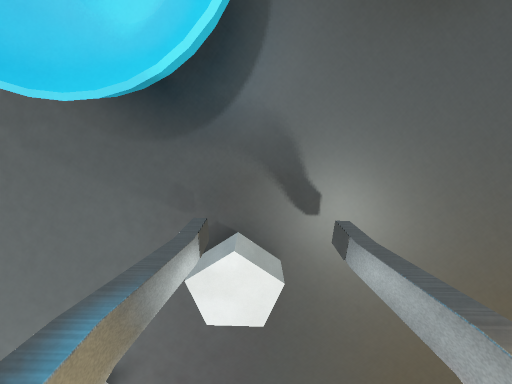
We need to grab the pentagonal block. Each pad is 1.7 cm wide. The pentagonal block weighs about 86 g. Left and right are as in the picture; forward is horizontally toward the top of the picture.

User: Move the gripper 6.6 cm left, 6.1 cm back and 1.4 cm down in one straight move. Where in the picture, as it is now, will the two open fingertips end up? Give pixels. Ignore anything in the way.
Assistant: (141, 283) and (240, 286)

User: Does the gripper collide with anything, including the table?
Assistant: Yes

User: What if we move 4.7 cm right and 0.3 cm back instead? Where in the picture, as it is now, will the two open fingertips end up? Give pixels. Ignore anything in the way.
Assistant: (277, 233) and (401, 235)
